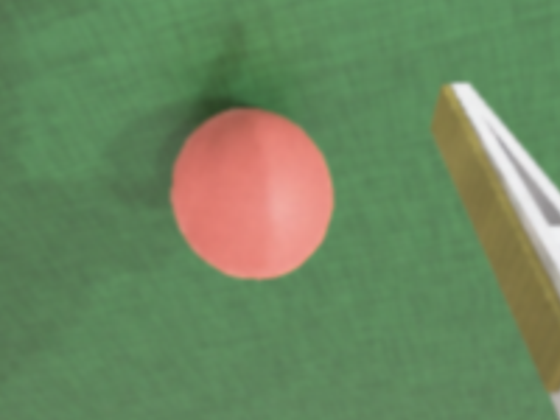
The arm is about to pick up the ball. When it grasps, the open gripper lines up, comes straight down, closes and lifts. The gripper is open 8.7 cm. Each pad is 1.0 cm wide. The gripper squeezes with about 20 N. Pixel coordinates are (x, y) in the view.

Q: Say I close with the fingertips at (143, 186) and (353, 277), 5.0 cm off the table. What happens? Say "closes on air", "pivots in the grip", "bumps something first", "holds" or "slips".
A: slips
